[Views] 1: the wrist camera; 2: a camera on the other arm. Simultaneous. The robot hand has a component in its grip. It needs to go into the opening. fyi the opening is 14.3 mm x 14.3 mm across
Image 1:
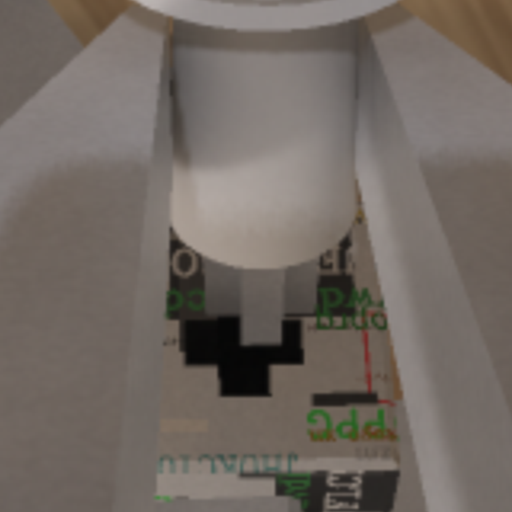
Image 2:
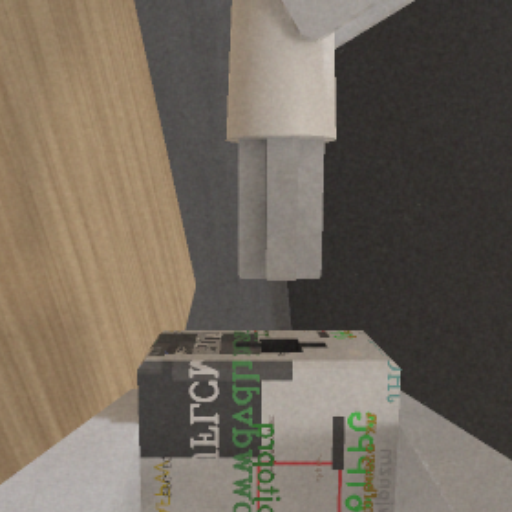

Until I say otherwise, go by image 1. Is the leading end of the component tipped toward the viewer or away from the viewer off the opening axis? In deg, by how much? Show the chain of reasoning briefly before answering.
Leading end at x=259, y=298
30 mm back along its center line: x=262, y=148
If it were straight, that would be at x=262, y=148
The difference has a component of 0.0 px toward the viewer
At about 8.16 px/mm, that's 0.0 / 8.16 = 0.0 mm
Its back end leans asin(0.0 / 30) = 0° that way
Answer: 0 degrees

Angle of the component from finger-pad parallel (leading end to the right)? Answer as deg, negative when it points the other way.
0

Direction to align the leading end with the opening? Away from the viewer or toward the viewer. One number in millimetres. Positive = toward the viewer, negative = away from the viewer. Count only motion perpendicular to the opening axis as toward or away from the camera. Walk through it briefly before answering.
Image 1: leading end at x=259, y=298, opening at x=243, y=342
Image 2: leading end at x=279, y=277, opening at x=280, y=345
Let g be the gap along the axis, d the offset away from image 1's camera, and s the offset to the right in image 1
s ≈ 1.9 mm
In image 1 it looks 5.0 mm out along the axis: 0.47 g + 0.88 d - 0.01 s = 5.0
In image 2 it looks 10.3 mm out along the axis: 0.99 g + 0.15 s = 10.3
Solving: g = 10.1 mm, d = 0.3 mm
Answer: 0.3

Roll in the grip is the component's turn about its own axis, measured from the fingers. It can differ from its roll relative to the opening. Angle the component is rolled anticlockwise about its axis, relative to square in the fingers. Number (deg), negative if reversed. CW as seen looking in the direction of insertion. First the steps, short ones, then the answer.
Across its leading end, its midline runs from x=208, y=299 to x=311, y=297
Square in the fingers, that would run from x=208, y=299 to x=311, y=297
So it's rolled about 0°
Answer: 0
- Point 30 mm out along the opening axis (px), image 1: x=243, y=206
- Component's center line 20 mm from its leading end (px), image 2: x=281, y=141
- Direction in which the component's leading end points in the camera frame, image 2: [0.00, 0.97, 0.26]
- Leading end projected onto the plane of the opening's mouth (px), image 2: x=278, y=343
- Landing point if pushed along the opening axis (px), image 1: x=259, y=340
